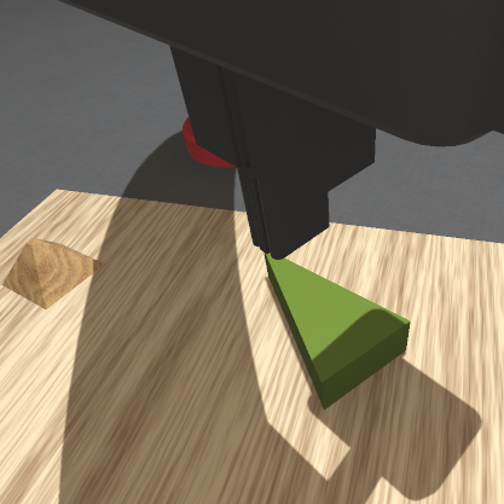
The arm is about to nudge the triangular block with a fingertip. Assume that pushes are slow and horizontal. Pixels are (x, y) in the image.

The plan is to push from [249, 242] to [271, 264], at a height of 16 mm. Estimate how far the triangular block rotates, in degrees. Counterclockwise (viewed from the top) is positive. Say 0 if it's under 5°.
0
